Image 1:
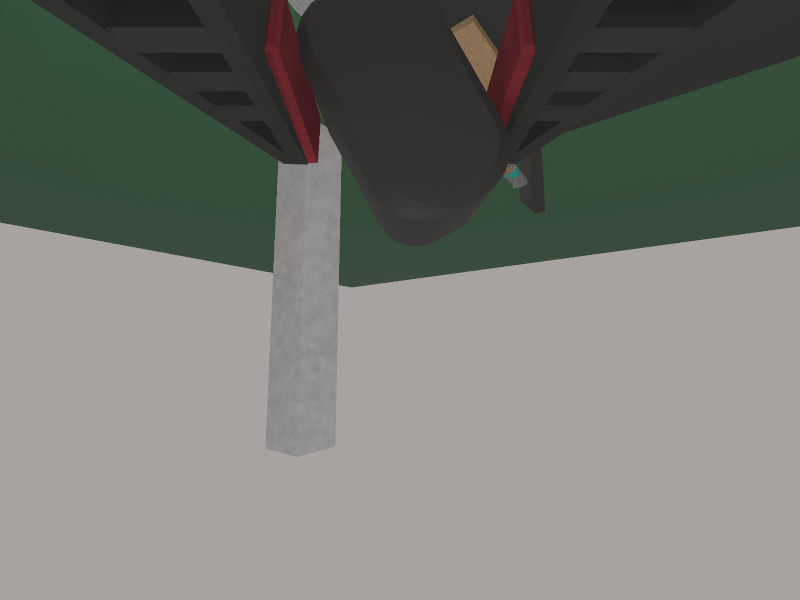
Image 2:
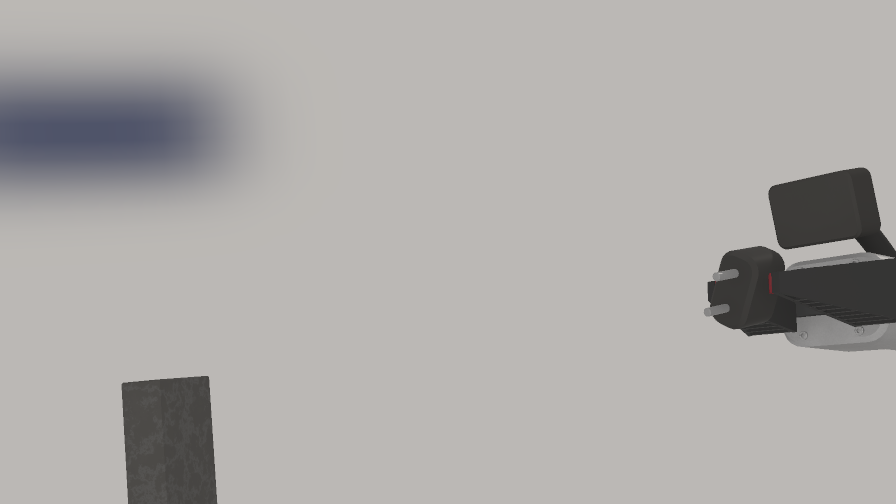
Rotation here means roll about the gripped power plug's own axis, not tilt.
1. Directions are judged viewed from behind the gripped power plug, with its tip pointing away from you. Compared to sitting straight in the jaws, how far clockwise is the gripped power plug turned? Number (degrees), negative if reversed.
-29
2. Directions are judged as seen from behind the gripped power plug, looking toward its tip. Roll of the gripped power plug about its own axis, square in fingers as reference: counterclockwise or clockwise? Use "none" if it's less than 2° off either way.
counterclockwise
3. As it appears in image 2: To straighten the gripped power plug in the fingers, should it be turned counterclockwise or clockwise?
counterclockwise
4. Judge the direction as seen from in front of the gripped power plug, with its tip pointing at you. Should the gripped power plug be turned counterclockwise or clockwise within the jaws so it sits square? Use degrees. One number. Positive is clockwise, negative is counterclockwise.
-29
